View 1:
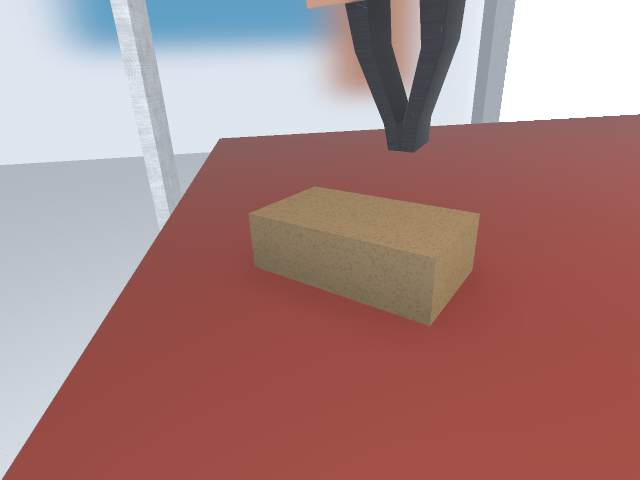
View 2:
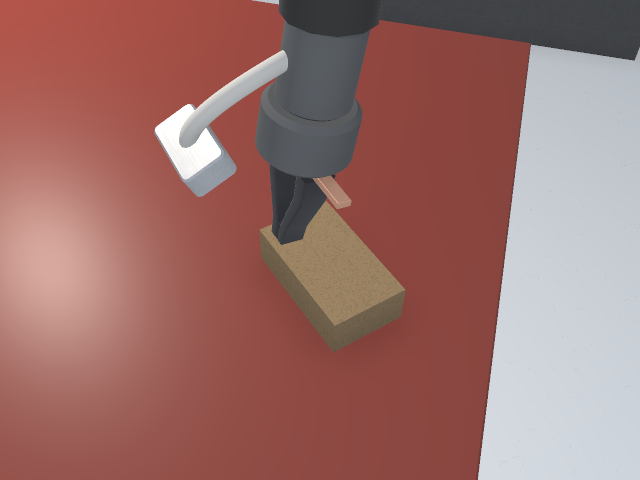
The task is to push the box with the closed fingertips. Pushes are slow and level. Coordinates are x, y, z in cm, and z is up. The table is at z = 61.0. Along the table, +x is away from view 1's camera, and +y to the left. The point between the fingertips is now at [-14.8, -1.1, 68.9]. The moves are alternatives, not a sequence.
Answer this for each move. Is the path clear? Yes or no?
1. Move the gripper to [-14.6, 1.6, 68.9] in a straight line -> Yes
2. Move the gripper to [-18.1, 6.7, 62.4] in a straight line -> No
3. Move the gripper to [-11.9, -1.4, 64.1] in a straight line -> Yes
